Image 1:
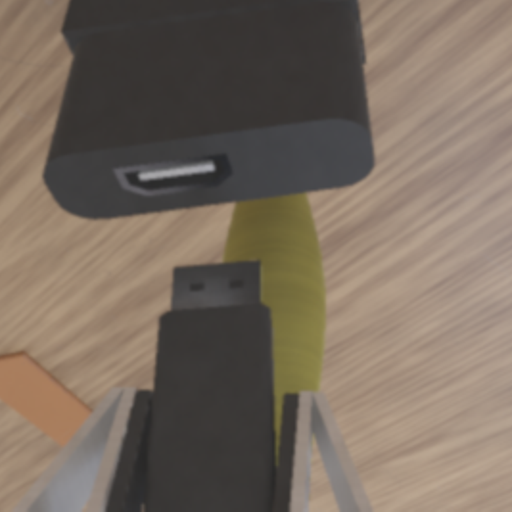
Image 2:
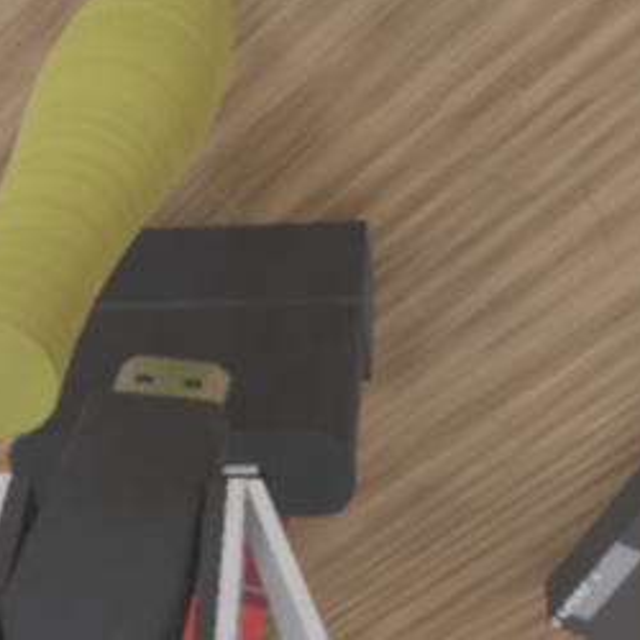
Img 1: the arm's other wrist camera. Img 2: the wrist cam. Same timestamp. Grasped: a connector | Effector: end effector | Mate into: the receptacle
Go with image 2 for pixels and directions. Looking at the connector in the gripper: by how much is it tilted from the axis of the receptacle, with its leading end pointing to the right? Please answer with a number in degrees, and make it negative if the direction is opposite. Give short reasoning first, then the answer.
Leading end at (176, 372)
30 mm back along its center line: (110, 570)
If it were straight, that would be at (116, 576)
The difference has a component of 7.4 px to the left
At about 9.73 px/mm, that's 7.4 / 9.73 = 0.8 mm
Its back end leans asin(0.8 / 30) = 2° that way, so its leading end points to the right
Final answer: +2
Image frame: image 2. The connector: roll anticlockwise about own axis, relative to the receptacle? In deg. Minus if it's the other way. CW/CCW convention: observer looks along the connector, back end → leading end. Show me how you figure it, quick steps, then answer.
Across its leading end, its midline runs from (123, 367) to (230, 377)
Matched to the receptacle, that would run from (124, 372) to (230, 372)
So it's rolled about 8° clockwise
Final answer: -8
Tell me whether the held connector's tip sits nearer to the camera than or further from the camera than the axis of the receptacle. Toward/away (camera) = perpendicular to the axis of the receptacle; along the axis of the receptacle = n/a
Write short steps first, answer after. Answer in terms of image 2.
Image 2: leading end at (176, 372), receptacle at (216, 475)
Image 1: leading end at (218, 269), receptacle at (176, 176)
Let g be the gap along the axis, d the offset away from image 2's camera, and s the offset to the right in image 2
s ≈ -8.5 mm
In image 2 it looks -10.8 mm out along the axis: 0.74 g + 0.67 d + 0.02 s = -10.8
In image 1 it looks 14.5 mm out along the axis: 0.79 g - 0.62 d - 0.01 s = 14.5
Solving: g = 3.1 mm, d = -19.3 mm
Final answer: nearer
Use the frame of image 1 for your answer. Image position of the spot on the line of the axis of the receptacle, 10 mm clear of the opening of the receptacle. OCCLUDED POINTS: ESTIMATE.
(170, 233)
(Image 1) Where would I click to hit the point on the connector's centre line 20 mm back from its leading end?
(215, 390)
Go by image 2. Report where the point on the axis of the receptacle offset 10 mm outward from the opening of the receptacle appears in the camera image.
(203, 535)
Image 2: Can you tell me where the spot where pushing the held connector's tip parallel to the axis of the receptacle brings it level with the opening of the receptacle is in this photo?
(181, 355)
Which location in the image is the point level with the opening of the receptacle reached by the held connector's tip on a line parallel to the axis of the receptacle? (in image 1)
(219, 252)
